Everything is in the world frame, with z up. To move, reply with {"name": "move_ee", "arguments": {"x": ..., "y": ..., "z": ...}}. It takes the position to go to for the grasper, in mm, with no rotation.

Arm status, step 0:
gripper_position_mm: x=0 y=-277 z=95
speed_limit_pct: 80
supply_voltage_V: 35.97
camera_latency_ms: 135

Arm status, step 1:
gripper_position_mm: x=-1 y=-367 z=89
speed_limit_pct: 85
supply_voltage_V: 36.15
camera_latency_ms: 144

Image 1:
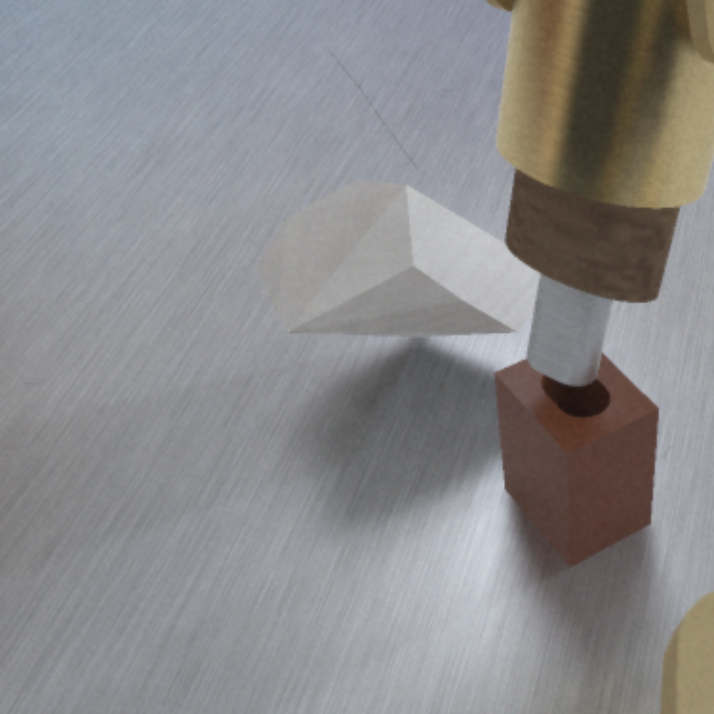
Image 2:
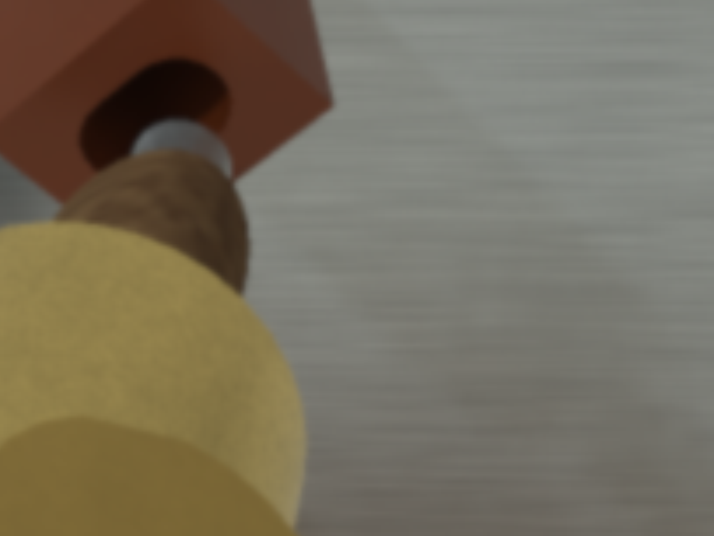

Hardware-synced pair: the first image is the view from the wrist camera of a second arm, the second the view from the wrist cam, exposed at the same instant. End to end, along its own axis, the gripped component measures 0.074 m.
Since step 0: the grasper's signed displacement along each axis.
x=-1 y=-90 z=-6

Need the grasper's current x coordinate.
-1

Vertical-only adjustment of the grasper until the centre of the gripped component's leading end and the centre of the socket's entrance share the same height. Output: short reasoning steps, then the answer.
Now at x=-1 y=-367 z=89
Move by x=0 y=0 z=-6
x: -1 + 0 = -1
y: -367 + 0 = -367
z: 89 - 6 = 83
Answer: {"name": "move_ee", "arguments": {"x": -1, "y": -367, "z": 83}}
